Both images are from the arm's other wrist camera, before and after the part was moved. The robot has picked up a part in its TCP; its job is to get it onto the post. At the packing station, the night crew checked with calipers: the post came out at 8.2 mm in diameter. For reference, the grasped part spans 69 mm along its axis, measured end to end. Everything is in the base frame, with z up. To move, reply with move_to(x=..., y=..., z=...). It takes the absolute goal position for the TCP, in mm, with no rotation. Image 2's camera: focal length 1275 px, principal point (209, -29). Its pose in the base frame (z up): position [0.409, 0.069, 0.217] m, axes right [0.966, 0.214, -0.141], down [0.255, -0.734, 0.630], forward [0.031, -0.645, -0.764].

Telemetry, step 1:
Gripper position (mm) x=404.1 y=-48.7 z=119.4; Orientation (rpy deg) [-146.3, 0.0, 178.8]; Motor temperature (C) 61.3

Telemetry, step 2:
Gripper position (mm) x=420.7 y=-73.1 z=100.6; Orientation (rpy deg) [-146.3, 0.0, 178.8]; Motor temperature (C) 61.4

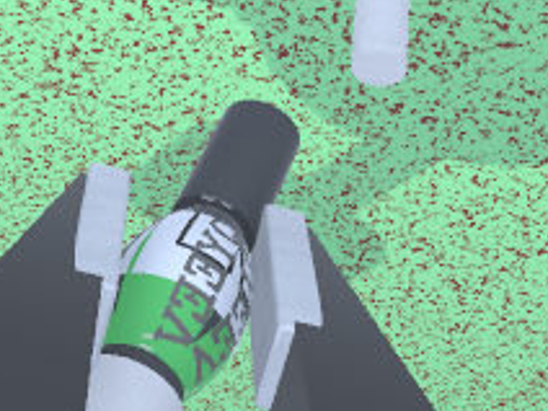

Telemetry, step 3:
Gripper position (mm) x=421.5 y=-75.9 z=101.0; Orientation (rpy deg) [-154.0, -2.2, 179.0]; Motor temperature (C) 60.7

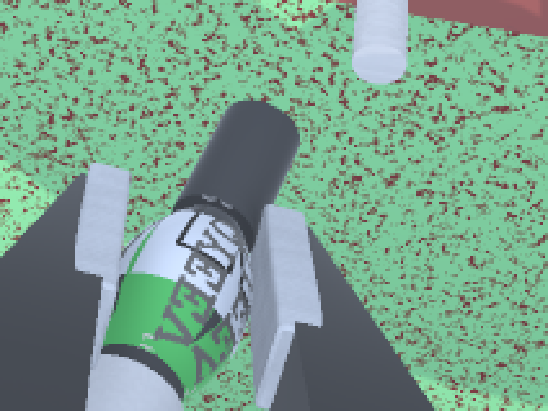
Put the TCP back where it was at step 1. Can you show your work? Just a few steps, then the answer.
Now at x=421.5 y=-75.9 z=101.0
Move by x=-17.4 y=27.2 z=18.4
x: 421.5 - 17.4 = 404.1
y: -75.9 + 27.2 = -48.7
z: 101.0 + 18.4 = 119.4
Answer: move_to(x=404.1, y=-48.7, z=119.4)
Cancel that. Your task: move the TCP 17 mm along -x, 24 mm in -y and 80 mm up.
move_to(x=404.5, y=-99.9, z=181.0)
